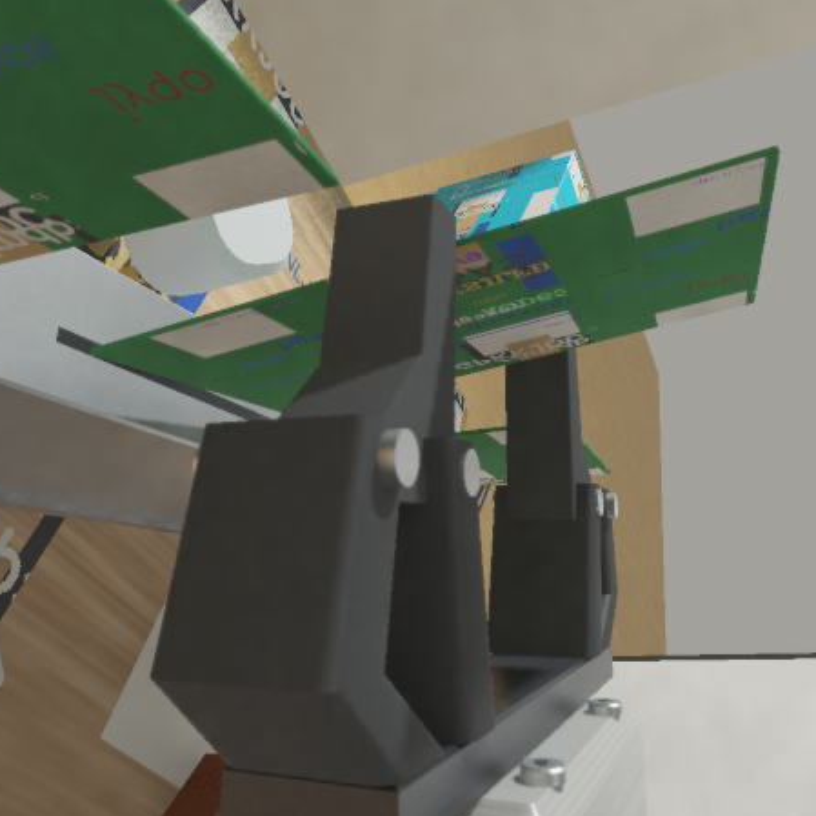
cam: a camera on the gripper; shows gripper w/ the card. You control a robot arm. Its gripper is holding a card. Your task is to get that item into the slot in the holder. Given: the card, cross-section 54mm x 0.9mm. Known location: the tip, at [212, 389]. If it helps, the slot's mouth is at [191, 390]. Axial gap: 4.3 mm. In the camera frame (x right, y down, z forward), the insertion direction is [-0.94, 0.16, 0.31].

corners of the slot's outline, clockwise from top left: [59, 326], [282, 423], [281, 434], [56, 342]
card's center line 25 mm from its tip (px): [353, 352]
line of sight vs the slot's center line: 53 degrees
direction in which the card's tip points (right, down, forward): [-0.94, 0.25, 0.24]
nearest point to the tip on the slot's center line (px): [213, 387]
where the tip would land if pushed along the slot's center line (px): [190, 393]
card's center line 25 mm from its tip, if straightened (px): [351, 369]

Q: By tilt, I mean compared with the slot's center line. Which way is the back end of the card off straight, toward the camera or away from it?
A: Away from the camera, by 4°.

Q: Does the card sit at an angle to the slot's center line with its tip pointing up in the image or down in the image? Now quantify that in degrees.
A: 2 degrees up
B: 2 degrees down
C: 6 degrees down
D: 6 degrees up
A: C

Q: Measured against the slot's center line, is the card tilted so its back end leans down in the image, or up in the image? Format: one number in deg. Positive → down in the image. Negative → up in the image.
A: -6

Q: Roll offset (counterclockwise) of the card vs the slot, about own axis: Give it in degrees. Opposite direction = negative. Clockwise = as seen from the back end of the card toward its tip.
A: +6
